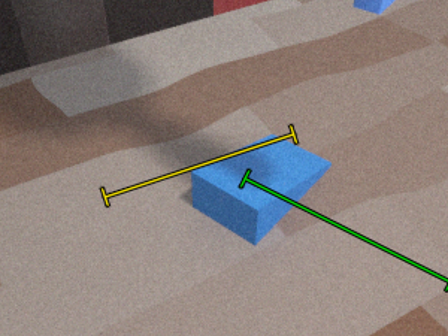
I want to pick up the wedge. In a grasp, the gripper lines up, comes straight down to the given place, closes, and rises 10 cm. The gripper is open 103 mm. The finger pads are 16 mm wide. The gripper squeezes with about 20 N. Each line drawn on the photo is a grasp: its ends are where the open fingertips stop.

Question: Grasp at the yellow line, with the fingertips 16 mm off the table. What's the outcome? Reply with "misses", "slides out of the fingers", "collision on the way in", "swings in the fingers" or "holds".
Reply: slides out of the fingers
